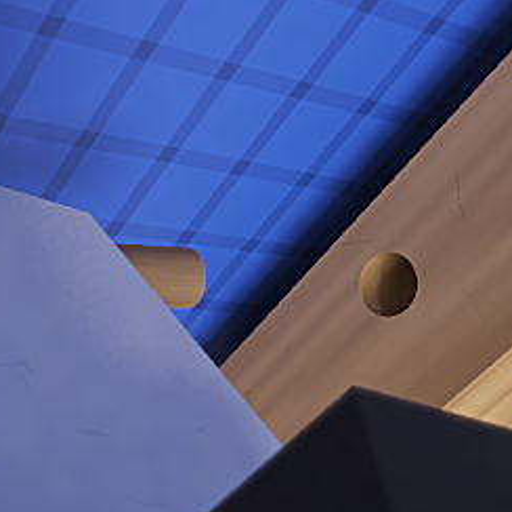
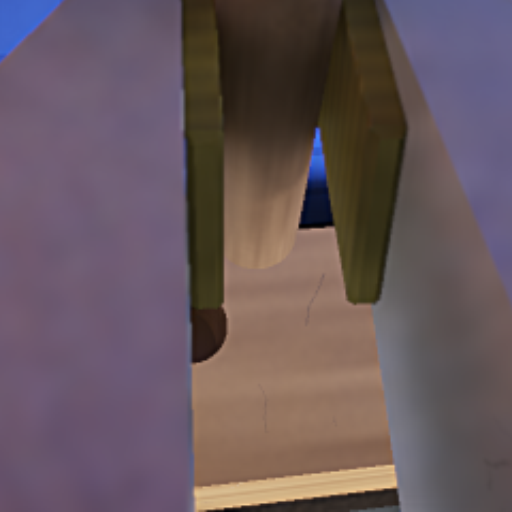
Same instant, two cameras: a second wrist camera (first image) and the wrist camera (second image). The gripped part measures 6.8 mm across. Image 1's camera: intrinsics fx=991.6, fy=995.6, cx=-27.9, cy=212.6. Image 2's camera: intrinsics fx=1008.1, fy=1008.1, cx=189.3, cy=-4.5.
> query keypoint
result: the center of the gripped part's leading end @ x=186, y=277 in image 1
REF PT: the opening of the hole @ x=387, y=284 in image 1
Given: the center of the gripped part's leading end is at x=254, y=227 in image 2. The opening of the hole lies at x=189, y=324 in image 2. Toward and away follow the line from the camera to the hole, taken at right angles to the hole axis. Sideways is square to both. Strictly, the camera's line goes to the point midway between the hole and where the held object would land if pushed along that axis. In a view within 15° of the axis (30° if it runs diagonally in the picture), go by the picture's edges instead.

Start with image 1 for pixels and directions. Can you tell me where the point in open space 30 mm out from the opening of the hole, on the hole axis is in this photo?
x=234, y=263
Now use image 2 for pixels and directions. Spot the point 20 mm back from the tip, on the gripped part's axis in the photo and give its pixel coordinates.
x=266, y=105
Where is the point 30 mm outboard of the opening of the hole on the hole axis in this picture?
x=228, y=231
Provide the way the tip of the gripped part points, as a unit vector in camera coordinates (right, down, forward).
[0.01, 0.58, 0.82]
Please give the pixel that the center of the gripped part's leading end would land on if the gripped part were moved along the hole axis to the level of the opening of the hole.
x=193, y=355
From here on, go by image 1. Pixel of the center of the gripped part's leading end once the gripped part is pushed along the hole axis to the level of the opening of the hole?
x=403, y=303
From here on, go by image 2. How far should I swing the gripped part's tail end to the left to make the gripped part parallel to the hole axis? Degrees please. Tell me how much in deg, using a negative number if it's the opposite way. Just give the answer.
-8
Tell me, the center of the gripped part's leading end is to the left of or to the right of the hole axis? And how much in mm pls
2 mm right
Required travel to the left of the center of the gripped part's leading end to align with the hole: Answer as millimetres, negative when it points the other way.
2
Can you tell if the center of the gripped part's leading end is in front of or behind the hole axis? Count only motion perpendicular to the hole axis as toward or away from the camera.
in front
